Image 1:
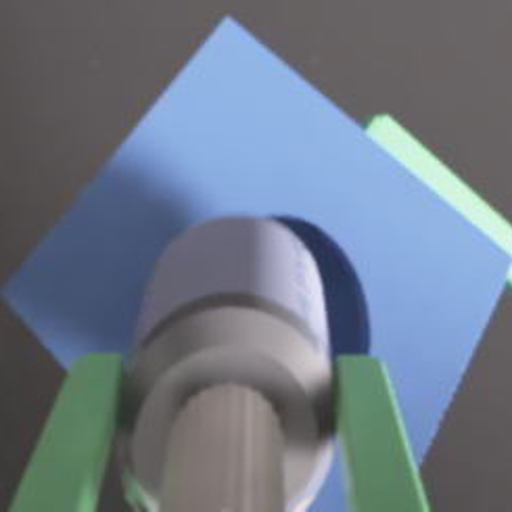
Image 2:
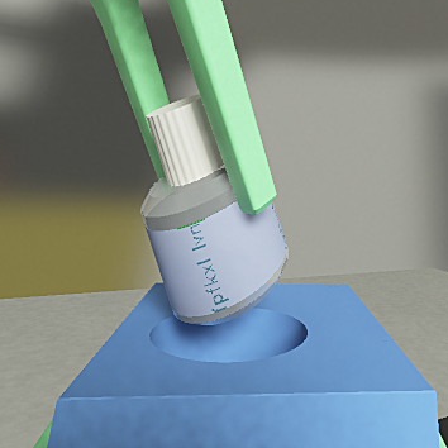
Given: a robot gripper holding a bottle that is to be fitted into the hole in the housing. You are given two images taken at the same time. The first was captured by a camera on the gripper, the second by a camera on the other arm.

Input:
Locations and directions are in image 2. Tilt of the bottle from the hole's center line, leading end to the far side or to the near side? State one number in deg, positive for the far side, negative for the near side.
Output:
+19
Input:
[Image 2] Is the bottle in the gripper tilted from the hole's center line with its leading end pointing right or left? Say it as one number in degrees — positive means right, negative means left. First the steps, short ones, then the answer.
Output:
Leading end at [235, 285]
30 mm back along its center line: [181, 120]
If it were straight, that would be at [251, 107]
The difference has a component of 64.5 px left
At about 5.43 px/mm, that's 64.5 / 5.43 = 11.9 mm
Its tail end leans asin(11.9 / 30) = 23° that way, so its leading end points right
Final answer: +23
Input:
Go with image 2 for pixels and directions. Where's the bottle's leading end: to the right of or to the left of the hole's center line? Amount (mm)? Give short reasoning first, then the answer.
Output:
Leading end at [235, 285], hole at [230, 330]
Gap along the axis ≈ 4.5 mm
Pushed straight in, it lands at [233, 317]
Its miss has a component of 1.0 px right
Scale that way ≈ 6.23 px/mm
Offset = 1.0 / 6.23 = 0.2 mm
Final answer: 0.2 mm right
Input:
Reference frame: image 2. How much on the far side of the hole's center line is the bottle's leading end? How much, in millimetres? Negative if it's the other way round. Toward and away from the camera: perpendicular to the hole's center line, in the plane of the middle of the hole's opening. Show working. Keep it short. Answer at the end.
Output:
Leading end at [235, 285], hole at [230, 330]
Gap along the axis ≈ 4.5 mm
Pushed straight in, it lands at [233, 317]
Its miss has a component of 12.7 px to the far side
Scale that way ≈ 2.08 px/mm
Offset = 12.7 / 2.08 = 6.1 mm
Final answer: +6.1
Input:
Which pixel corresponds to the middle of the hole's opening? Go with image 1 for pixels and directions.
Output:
[272, 330]
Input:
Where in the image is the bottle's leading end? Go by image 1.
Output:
[234, 293]
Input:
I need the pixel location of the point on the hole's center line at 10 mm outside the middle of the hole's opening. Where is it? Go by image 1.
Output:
[275, 338]
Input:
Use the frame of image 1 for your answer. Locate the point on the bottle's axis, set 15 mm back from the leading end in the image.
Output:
[228, 393]
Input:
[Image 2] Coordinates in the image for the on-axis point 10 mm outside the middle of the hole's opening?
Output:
[237, 255]
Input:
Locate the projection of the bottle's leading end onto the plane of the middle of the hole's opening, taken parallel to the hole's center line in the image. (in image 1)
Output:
[235, 292]
